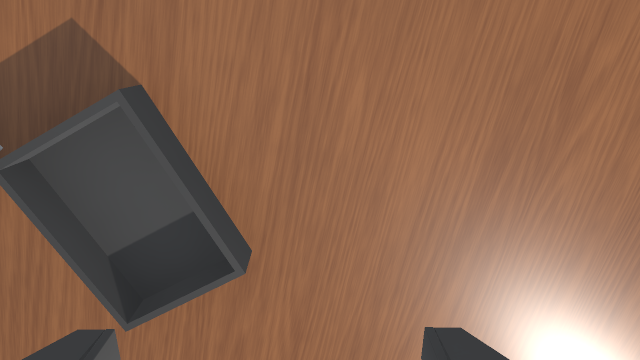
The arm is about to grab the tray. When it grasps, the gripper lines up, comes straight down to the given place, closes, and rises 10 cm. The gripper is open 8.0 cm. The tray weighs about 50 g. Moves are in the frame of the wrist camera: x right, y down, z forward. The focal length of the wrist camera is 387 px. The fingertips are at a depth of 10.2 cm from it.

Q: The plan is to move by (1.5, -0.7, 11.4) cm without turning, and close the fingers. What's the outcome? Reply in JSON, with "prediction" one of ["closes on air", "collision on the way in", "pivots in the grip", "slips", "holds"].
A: {"prediction": "collision on the way in"}

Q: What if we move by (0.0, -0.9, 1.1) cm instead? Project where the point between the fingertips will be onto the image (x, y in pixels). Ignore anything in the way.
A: (274, 297)

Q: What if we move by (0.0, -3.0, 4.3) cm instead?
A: (286, 215)

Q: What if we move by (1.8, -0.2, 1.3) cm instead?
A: (337, 319)
